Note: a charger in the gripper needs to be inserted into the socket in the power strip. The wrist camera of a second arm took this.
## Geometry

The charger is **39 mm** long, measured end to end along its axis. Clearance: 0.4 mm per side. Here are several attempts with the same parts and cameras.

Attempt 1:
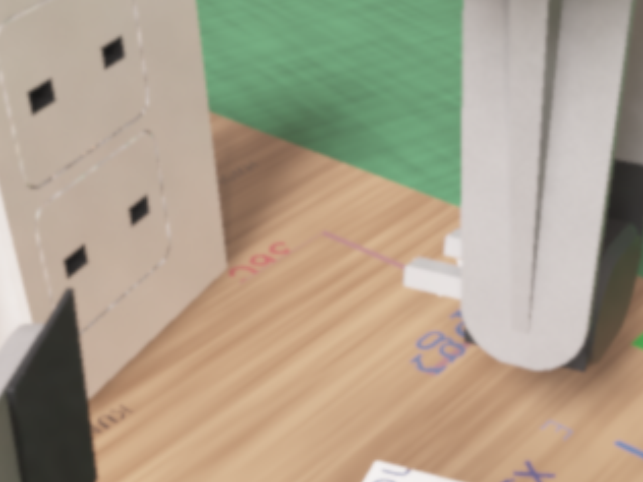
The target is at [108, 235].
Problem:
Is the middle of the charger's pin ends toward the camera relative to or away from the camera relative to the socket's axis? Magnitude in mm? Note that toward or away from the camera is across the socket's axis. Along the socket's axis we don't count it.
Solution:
Away, 15.9 mm

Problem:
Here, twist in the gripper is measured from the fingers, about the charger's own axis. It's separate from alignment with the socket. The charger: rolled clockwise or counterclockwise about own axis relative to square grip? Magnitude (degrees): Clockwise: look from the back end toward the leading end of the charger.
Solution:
Clockwise, 14 deg

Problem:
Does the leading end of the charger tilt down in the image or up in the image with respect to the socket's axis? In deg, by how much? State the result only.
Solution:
0 deg
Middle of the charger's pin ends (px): [429, 255]
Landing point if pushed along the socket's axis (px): [161, 192]

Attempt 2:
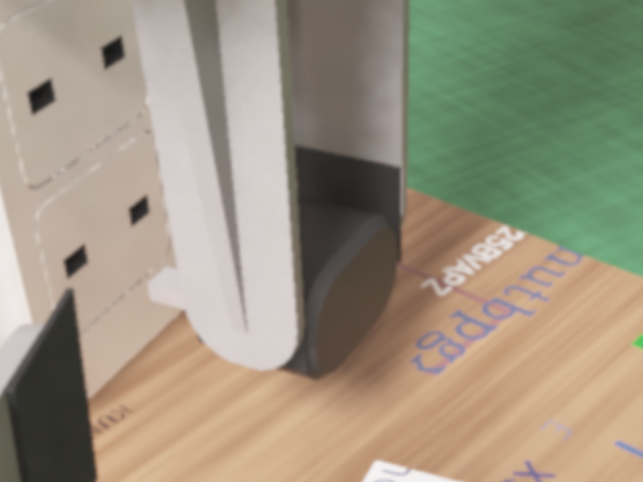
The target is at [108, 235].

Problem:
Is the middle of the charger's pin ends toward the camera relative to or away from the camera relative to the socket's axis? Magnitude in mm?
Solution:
0.0 mm

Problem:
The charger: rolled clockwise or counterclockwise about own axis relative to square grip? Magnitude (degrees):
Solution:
0 deg

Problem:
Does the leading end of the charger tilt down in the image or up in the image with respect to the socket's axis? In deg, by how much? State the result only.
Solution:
0 deg
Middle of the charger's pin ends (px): [187, 255]
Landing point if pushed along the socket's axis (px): [108, 235]
